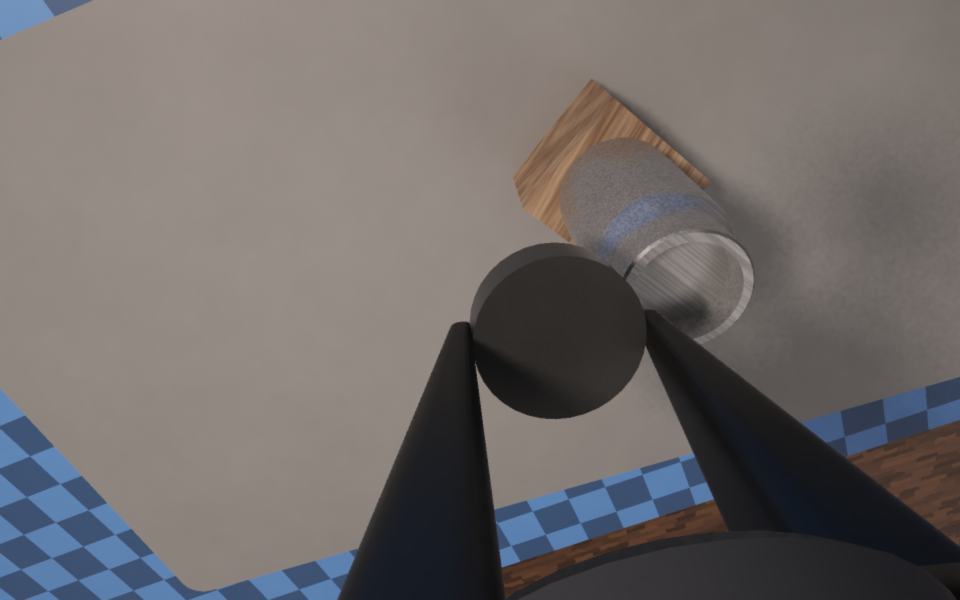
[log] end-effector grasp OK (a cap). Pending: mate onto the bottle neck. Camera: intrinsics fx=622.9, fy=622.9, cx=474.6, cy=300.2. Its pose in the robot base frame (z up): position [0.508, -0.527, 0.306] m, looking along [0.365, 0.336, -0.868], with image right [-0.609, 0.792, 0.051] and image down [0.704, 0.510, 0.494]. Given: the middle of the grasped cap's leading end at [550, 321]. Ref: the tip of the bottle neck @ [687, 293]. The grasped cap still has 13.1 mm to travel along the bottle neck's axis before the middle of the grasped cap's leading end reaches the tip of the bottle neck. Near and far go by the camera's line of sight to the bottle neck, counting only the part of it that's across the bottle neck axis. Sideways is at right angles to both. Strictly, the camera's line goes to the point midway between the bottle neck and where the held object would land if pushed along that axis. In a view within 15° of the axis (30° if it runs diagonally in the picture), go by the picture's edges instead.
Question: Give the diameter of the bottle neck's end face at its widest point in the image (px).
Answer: 138 px
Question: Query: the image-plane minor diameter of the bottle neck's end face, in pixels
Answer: 108 px
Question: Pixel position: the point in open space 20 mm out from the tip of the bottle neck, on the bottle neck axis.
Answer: [710, 326]
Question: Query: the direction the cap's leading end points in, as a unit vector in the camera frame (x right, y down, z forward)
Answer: [-0.06, -0.31, 0.95]
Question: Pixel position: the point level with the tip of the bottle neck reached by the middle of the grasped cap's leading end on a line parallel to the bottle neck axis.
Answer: [543, 299]
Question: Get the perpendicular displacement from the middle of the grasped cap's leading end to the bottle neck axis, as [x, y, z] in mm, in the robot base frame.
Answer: [-28.7, 36.0, 0.0]
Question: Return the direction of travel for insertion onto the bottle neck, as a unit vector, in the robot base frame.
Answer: [0.00, 0.00, -1.00]
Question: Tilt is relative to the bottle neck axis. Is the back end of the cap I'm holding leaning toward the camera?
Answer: Yes.
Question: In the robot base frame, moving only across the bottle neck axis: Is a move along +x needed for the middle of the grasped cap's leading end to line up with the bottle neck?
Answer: No
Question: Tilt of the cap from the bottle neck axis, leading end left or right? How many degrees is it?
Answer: Left, 6°
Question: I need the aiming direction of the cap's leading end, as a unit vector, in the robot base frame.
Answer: [0.16, 0.11, -0.98]
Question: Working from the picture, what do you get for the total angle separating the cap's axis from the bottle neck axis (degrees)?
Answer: 11°
